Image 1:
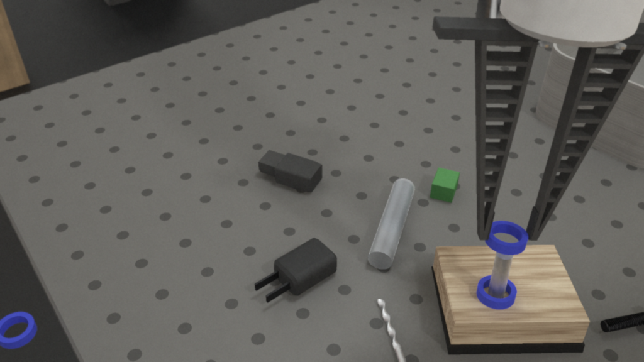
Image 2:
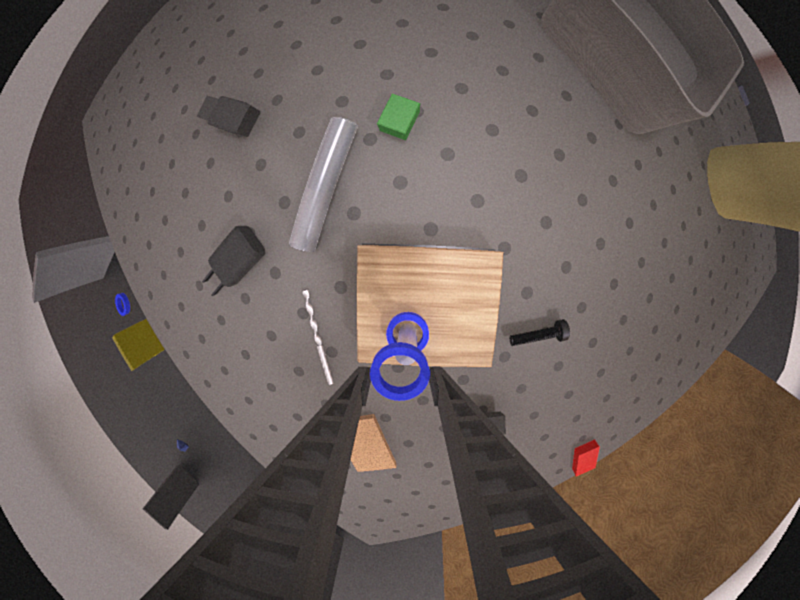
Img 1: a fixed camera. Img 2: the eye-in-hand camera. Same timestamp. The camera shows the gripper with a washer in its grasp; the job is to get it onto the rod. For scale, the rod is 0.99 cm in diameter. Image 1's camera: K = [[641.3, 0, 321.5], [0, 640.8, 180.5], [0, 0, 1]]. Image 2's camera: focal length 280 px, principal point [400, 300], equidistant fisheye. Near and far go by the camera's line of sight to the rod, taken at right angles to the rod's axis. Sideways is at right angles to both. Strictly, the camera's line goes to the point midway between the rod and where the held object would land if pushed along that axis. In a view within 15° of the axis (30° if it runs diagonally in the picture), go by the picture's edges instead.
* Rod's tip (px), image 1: [504, 253]
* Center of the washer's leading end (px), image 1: [504, 242]
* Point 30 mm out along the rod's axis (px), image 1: [513, 214]
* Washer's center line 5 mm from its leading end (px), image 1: [506, 235]
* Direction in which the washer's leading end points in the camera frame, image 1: [-0.05, 0.83, 0.56]
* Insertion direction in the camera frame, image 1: [0.00, 0.81, 0.58]
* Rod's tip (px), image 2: [406, 355]
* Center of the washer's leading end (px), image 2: [400, 368]
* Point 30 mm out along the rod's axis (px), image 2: [403, 387]
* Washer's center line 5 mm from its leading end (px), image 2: [400, 373]
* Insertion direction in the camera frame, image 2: [0.05, -0.19, 0.98]
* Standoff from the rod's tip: 10.7 mm
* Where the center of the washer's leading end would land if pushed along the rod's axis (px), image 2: [401, 358]
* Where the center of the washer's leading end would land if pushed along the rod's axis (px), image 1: [501, 256]
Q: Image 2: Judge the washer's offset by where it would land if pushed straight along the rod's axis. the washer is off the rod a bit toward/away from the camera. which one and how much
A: away, 1.9 mm
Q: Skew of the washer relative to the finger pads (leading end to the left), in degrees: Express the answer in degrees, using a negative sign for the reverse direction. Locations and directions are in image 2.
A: 0
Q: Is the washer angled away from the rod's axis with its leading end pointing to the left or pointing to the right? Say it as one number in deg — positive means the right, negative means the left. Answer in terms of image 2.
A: -3
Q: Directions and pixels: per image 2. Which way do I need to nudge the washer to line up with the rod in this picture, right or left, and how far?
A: Right, 2.0 mm
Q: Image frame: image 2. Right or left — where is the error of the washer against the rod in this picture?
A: Left
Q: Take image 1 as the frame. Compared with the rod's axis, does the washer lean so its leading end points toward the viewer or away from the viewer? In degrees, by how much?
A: 2° toward
